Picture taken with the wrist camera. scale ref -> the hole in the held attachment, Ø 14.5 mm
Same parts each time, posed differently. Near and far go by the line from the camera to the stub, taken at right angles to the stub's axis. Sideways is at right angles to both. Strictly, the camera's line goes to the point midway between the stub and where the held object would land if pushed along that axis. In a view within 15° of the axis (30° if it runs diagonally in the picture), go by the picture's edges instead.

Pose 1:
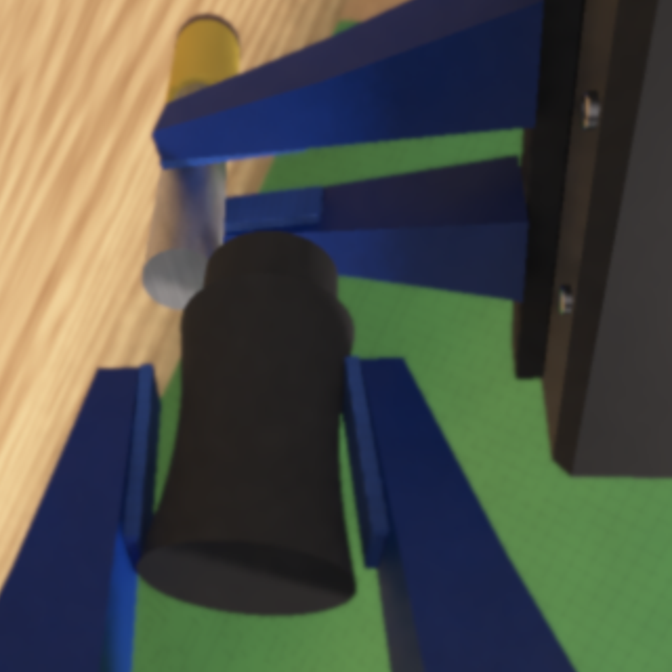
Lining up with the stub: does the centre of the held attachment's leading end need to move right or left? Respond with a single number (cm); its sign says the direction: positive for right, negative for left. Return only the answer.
-1.53

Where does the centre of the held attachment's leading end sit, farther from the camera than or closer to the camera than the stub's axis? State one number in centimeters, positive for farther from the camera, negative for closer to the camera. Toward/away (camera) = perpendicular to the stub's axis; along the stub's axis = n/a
-0.38

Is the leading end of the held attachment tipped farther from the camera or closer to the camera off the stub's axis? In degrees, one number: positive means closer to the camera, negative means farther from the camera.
7
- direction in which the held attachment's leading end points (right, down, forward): [0.10, -0.82, 0.56]
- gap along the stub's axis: 0.29 cm

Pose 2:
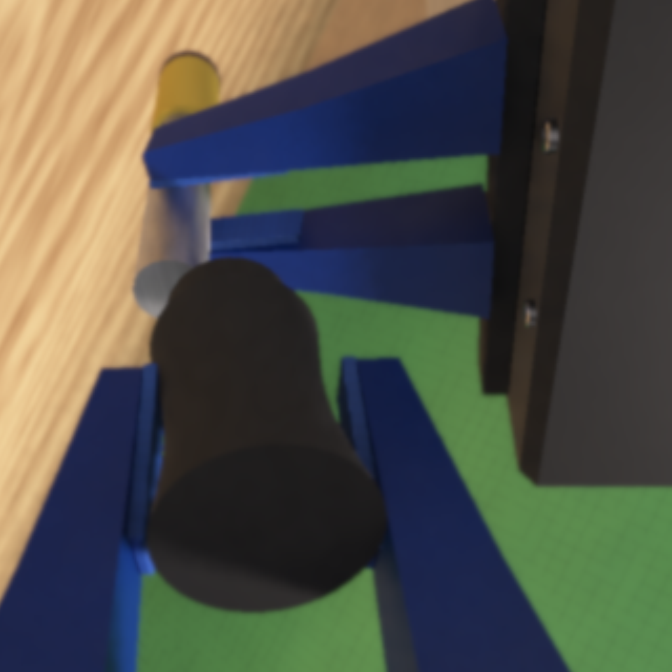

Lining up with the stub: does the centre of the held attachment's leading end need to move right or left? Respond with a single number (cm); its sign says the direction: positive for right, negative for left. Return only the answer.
-1.05

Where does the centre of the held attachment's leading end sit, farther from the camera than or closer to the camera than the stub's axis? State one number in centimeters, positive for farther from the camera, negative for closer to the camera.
-0.06

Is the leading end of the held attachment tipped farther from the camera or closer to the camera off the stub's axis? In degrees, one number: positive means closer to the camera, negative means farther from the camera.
-10
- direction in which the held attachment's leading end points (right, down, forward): [-0.07, -0.57, 0.82]
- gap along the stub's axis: 0.65 cm

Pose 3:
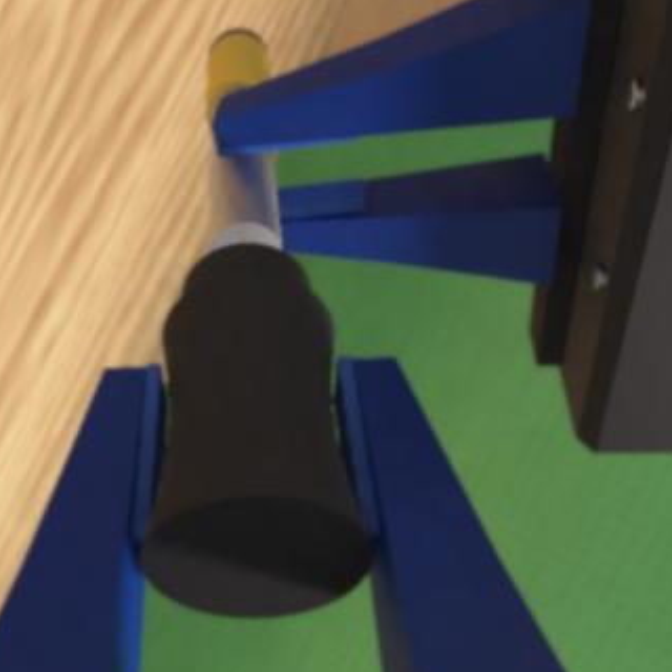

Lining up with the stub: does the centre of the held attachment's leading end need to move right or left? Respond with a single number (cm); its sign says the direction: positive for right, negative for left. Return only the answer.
0.00

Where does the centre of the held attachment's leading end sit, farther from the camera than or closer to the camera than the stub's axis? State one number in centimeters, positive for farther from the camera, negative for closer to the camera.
0.00

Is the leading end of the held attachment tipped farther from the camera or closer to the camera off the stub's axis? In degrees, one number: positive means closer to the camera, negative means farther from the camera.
0
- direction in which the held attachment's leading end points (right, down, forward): [0.01, -0.71, 0.71]
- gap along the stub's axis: 1.24 cm

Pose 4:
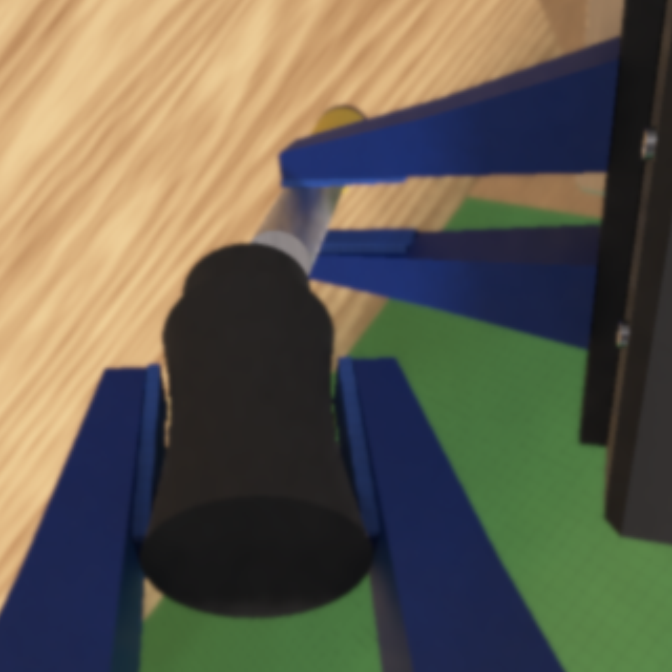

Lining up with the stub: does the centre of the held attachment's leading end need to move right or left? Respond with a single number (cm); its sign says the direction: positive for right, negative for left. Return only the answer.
0.21

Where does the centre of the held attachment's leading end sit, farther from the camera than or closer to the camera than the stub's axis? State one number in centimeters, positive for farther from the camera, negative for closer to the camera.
-0.42

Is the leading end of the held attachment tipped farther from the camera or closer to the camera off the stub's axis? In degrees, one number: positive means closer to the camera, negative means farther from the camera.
3
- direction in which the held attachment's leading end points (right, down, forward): [0.01, -0.71, 0.71]
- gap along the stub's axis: 2.39 cm

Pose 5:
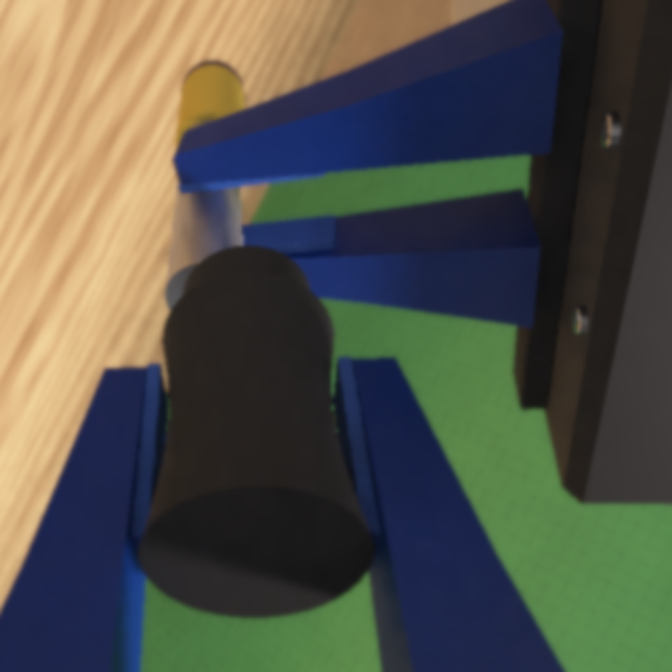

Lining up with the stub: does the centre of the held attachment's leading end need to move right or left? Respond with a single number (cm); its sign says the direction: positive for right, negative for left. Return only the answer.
-0.73

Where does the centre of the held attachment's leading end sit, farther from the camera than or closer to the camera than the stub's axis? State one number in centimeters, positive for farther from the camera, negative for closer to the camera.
-0.02

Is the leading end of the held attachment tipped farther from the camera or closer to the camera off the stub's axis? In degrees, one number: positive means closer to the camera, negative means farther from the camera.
0
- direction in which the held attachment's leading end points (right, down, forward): [0.01, -0.68, 0.73]
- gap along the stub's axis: 0.12 cm

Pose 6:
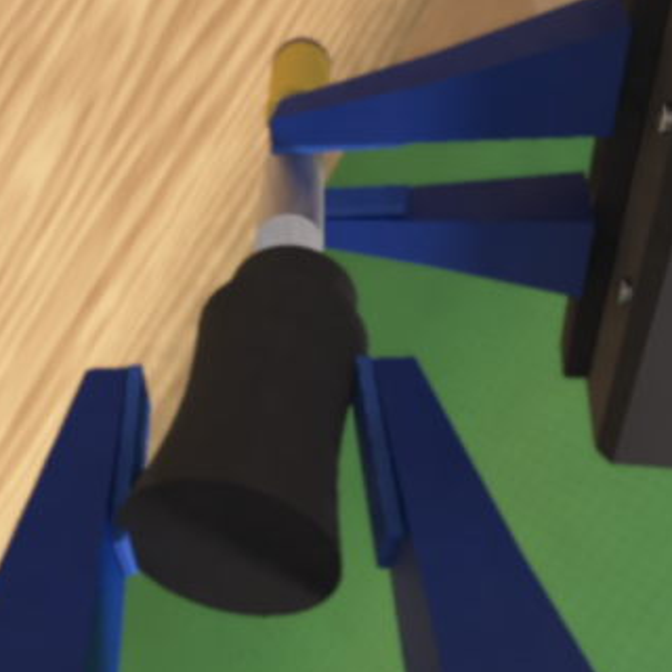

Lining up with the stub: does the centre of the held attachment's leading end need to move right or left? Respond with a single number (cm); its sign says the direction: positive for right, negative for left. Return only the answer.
-0.13

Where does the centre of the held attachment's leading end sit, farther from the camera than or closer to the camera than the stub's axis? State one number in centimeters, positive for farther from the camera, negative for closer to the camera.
-0.39

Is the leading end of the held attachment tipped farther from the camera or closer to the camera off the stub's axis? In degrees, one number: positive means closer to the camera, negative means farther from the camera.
-1
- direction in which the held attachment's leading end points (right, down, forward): [0.23, -0.67, 0.71]
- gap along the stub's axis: 2.30 cm

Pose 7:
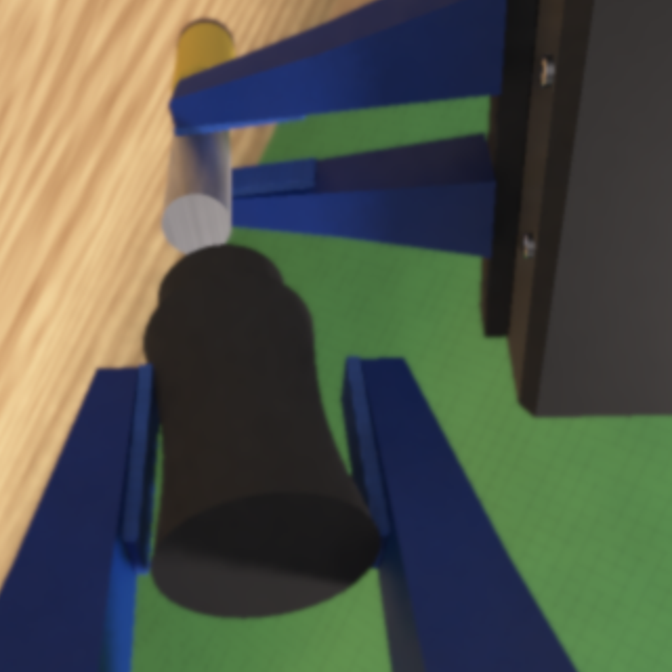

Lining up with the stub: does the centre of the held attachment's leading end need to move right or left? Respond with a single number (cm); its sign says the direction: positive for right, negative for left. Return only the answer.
-0.50

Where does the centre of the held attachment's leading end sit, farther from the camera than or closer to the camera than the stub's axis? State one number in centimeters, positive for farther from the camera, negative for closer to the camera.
-0.07

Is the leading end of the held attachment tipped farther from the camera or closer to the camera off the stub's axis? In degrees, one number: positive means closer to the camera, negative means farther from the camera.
-1
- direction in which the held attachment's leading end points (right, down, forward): [-0.10, -0.70, 0.71]
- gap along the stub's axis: 2.37 cm

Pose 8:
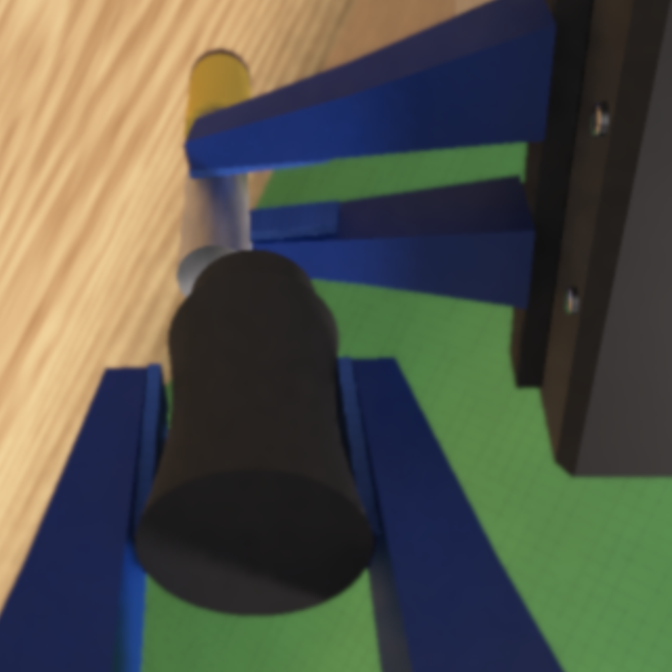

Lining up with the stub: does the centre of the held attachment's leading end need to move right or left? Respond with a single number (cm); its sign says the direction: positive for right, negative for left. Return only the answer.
-0.68

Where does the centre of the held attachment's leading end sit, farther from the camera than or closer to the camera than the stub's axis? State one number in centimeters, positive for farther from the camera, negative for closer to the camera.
-0.02

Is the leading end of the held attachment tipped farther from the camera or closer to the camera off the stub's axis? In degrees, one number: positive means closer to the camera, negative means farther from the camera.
-4
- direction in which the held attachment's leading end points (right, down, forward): [0.04, -0.64, 0.77]
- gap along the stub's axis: 0.87 cm
